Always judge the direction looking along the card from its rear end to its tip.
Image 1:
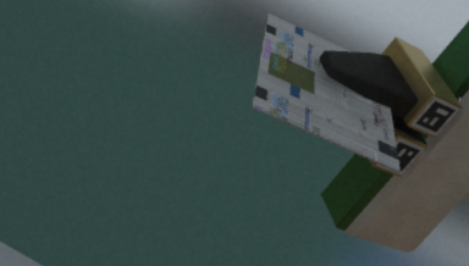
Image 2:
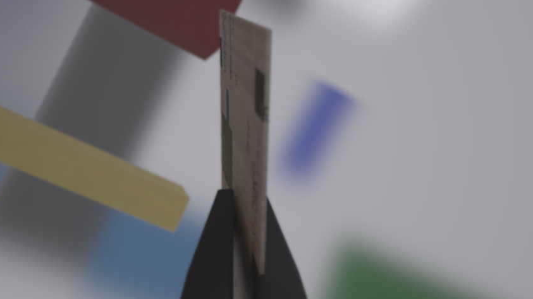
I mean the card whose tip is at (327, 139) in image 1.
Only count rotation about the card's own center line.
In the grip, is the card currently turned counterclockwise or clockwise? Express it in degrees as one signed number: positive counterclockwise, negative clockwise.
-10

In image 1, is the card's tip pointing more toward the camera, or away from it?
Toward
